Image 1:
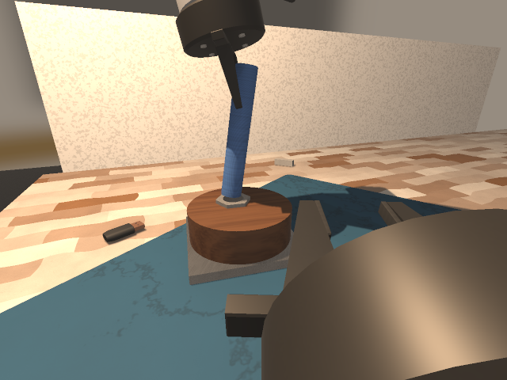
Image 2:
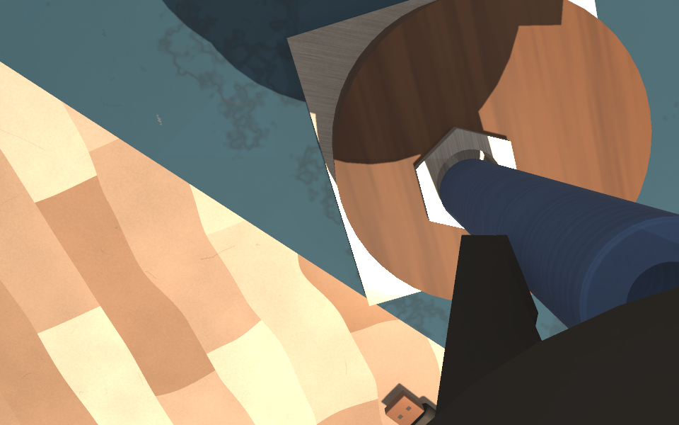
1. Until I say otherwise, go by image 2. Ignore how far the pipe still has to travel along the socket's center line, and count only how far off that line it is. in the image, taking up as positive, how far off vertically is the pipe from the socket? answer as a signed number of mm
-1.9 mm

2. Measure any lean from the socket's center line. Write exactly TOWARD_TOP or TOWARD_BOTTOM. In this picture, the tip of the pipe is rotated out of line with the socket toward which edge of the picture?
TOWARD_BOTTOM

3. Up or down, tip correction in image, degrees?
Up 8°

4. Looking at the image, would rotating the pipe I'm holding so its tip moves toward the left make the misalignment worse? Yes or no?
No

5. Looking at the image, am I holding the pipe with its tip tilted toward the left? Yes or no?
No

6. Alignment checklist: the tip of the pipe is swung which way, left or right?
right
